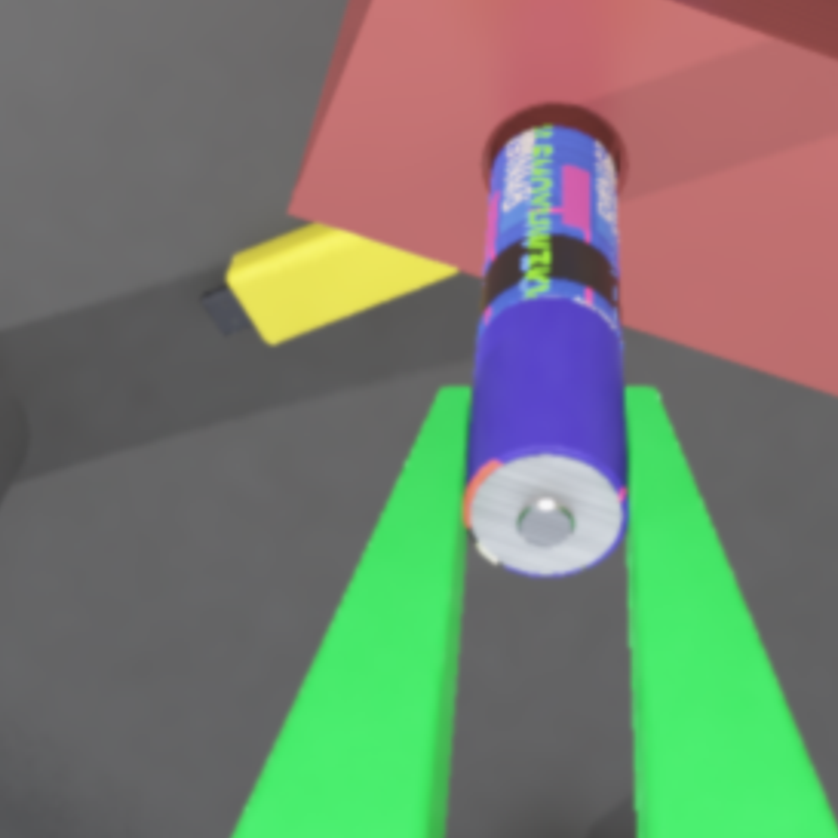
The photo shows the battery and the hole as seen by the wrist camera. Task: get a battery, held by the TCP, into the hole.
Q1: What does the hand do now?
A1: It's lined up and straight, so push it straight in.
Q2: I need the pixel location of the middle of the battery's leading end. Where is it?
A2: (553, 178)
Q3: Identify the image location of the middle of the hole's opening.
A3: (554, 165)
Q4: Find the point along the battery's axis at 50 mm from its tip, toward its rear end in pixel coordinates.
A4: (546, 515)
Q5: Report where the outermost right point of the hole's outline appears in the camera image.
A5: (620, 167)
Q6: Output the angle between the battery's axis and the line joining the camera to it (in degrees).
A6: 34°
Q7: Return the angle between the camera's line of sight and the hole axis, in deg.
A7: 34°
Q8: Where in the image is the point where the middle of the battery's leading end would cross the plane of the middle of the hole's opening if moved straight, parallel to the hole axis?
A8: (554, 169)
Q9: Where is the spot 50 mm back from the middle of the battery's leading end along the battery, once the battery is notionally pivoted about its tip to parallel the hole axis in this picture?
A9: (546, 515)
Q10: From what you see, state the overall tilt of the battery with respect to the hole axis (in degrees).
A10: 0°
